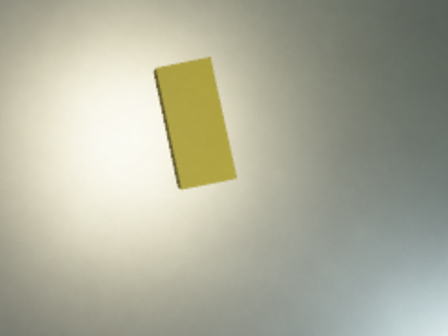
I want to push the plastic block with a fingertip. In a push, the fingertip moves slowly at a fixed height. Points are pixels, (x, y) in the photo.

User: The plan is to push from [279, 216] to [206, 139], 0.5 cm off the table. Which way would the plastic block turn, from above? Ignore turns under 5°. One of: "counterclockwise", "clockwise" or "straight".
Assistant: clockwise
